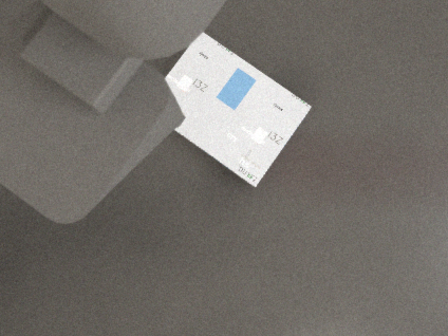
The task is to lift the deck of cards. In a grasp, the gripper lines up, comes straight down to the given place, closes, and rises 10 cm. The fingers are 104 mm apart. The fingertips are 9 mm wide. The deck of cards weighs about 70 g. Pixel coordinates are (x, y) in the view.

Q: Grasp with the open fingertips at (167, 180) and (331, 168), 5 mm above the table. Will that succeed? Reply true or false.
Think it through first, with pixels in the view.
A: Way in: clear.
The fingers overlap it by 12 mm from their tips.
They meet a corner or a slope.
That's too steep for friction to hold.
Answer: false
